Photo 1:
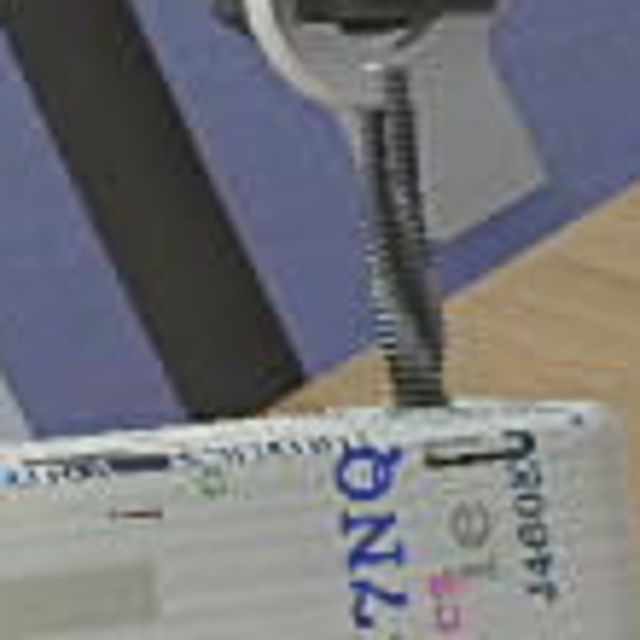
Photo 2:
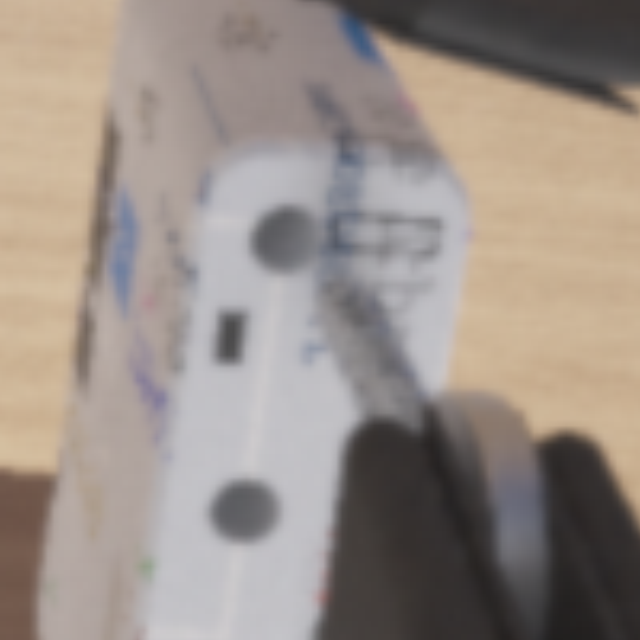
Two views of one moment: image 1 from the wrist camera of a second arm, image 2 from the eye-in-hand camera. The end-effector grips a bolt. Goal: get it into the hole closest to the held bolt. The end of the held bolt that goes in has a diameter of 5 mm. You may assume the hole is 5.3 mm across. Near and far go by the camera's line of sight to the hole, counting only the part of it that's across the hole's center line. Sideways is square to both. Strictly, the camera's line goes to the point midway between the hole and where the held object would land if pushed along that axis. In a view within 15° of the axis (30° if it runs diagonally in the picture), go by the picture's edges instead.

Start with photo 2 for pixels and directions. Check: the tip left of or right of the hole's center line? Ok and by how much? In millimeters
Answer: Right, 1.8 mm

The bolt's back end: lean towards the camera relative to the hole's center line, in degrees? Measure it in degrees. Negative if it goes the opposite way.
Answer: 0.7

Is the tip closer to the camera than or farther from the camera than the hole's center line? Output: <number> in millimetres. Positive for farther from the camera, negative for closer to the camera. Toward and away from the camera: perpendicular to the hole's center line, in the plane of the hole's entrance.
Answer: 6.4
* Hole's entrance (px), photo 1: (431, 408)
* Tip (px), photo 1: (420, 413)
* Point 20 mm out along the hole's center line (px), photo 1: (392, 125)
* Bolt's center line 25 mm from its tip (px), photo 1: (375, 48)
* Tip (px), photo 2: (345, 307)
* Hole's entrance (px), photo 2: (286, 240)
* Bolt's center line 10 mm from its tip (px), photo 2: (381, 380)
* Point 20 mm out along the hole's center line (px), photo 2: (354, 392)
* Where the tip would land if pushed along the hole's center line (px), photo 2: (345, 305)
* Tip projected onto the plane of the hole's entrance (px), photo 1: (421, 415)

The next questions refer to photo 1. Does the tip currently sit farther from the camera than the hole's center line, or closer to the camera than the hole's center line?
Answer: Closer
